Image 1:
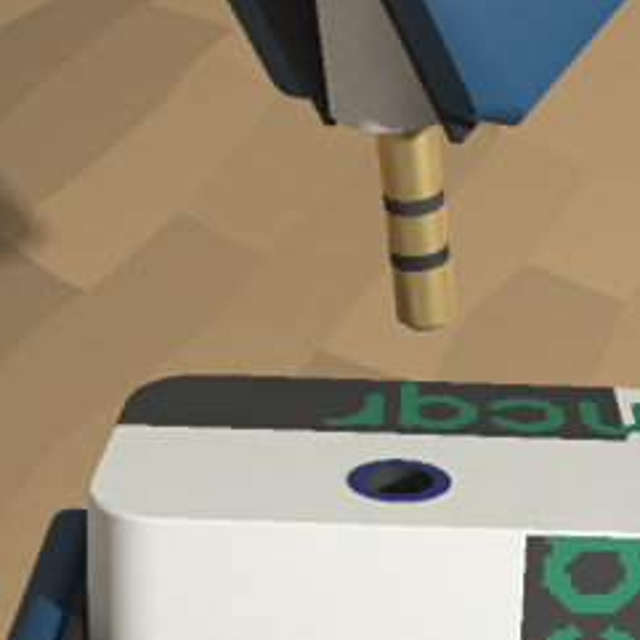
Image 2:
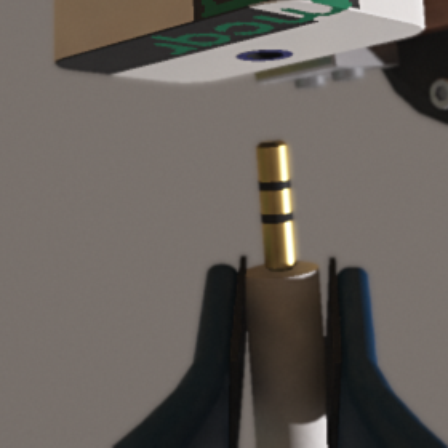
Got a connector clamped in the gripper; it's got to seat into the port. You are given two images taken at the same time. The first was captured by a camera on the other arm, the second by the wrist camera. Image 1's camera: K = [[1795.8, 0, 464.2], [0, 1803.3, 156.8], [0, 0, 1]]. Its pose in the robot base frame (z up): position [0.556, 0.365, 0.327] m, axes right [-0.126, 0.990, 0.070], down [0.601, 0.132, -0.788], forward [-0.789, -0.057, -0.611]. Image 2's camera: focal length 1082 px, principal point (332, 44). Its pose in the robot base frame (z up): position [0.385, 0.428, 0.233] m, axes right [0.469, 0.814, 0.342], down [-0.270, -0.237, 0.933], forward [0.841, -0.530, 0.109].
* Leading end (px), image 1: (426, 320)
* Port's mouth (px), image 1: (399, 480)
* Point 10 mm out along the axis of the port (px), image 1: (404, 322)
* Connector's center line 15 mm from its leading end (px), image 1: (401, 86)
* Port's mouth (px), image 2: (264, 55)
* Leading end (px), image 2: (271, 140)
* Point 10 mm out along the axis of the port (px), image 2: (269, 144)
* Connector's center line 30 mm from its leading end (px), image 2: (291, 415)
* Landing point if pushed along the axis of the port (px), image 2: (266, 52)
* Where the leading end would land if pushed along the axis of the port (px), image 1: (420, 474)
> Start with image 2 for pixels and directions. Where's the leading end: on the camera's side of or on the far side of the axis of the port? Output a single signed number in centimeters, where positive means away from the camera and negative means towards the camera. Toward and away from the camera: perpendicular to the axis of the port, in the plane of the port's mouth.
-0.16
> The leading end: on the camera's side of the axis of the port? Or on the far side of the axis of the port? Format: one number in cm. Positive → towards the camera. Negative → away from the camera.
+0.16
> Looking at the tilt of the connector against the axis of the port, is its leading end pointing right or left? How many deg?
Left, 1°
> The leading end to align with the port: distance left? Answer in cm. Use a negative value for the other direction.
+0.02
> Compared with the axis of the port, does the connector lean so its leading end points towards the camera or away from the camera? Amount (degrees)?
Towards, 12°
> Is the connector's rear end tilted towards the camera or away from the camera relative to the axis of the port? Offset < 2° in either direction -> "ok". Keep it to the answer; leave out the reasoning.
Away
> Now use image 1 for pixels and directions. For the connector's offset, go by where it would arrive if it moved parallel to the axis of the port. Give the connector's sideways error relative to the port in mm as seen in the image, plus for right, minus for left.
+1.3 mm
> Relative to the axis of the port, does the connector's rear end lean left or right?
Left
